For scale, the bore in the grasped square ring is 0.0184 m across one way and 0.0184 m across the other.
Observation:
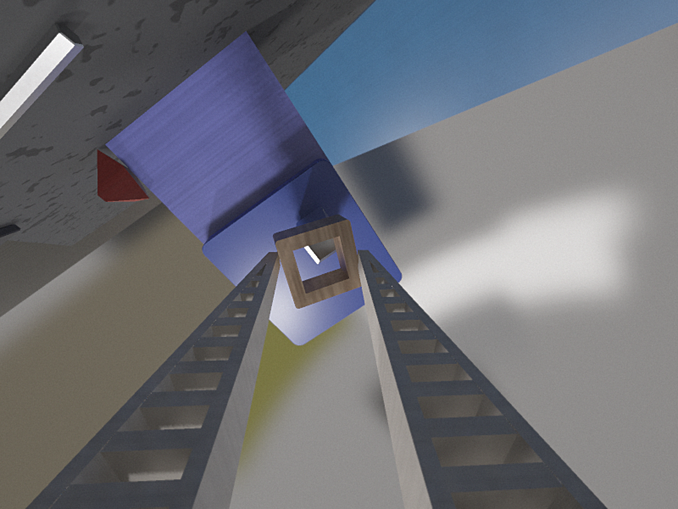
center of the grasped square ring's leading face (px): [315, 255]
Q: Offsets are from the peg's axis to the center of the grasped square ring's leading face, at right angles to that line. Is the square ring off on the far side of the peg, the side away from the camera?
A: Yes
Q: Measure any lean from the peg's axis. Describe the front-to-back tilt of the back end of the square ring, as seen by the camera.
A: Leaning toward the camera
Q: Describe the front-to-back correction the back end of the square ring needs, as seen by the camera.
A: Leaning away from the camera
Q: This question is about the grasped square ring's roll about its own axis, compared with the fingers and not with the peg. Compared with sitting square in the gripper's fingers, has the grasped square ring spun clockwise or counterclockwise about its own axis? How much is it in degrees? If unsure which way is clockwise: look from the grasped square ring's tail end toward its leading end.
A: counterclockwise, 13°
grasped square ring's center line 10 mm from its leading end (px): [321, 263]
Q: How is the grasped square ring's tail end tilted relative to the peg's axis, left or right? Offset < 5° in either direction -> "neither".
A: right
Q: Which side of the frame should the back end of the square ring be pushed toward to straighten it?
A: Left
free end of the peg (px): [322, 243]
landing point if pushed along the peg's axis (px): [314, 249]
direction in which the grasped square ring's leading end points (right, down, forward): [-0.28, -0.29, 0.92]
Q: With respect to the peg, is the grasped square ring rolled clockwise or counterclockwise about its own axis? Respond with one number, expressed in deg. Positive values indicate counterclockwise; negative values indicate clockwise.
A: -21
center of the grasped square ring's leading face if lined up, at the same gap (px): [324, 249]
